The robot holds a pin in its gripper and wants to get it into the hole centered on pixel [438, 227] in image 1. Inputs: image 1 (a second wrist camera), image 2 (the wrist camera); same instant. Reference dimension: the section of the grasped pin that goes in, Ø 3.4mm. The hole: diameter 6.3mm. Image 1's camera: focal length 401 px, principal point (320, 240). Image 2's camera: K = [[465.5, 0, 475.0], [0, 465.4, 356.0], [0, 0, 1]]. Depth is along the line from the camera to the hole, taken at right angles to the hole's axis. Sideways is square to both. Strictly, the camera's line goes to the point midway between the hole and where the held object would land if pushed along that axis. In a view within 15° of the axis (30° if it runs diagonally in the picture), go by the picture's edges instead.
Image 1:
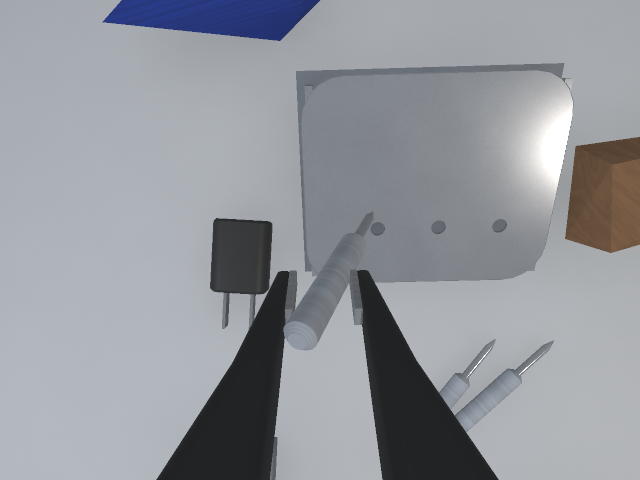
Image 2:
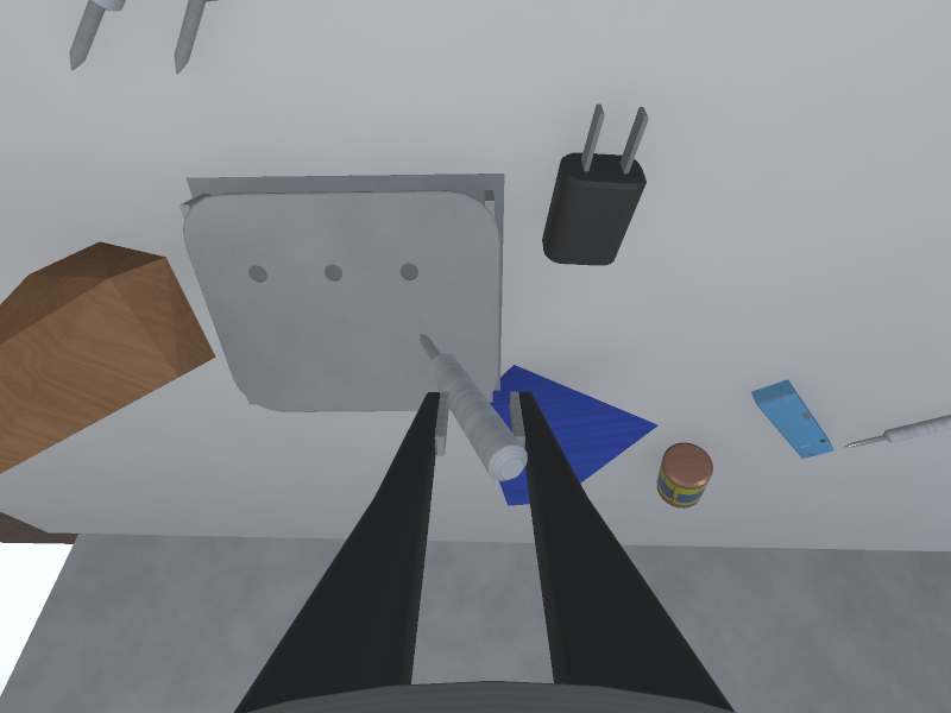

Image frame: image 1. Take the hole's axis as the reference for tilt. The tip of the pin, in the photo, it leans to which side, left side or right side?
right
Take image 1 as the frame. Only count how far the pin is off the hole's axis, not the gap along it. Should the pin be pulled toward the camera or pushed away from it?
pushed
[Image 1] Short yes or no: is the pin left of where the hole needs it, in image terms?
Yes
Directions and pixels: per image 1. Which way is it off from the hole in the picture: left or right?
Left
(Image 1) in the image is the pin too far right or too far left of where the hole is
too far left
